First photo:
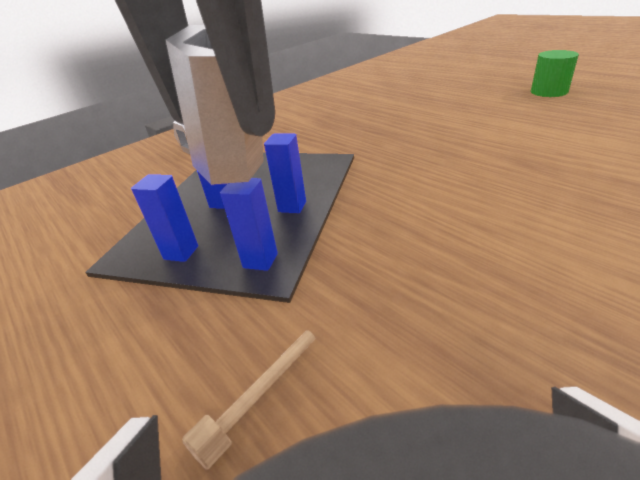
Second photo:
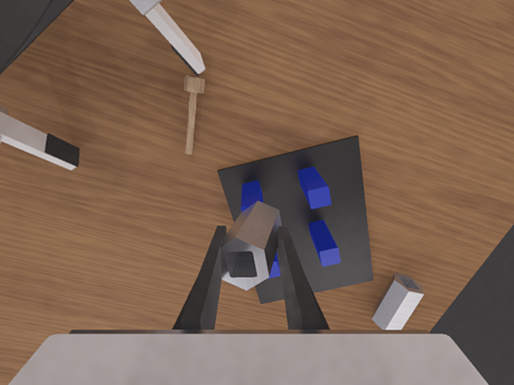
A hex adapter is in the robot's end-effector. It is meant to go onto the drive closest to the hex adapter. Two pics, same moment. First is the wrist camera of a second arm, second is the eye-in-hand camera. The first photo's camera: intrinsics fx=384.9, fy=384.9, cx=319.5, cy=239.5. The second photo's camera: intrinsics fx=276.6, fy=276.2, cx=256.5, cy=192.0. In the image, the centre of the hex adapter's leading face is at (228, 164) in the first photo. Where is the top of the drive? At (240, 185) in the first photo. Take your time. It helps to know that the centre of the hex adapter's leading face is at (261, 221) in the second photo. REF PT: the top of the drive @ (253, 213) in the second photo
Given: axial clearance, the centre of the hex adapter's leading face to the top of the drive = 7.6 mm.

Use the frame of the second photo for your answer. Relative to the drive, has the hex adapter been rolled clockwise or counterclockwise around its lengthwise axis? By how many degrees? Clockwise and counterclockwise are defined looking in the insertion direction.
clockwise, 3°
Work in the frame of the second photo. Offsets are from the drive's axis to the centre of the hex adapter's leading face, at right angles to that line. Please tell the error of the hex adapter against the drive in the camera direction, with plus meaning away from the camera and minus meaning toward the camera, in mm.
+1.8 mm
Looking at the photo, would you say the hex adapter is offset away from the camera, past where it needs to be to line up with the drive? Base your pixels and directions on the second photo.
Yes
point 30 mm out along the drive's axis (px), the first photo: (220, 109)
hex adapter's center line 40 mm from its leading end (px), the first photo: (215, 59)
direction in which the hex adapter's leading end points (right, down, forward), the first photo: [-0.07, 0.67, 0.74]
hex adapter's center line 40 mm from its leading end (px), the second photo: (244, 257)
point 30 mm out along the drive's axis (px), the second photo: (253, 240)
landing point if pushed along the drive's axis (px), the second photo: (261, 215)
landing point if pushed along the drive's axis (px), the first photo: (233, 181)
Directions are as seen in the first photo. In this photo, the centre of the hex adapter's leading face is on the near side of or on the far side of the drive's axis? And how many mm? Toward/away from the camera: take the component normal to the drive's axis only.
far side, 4.7 mm
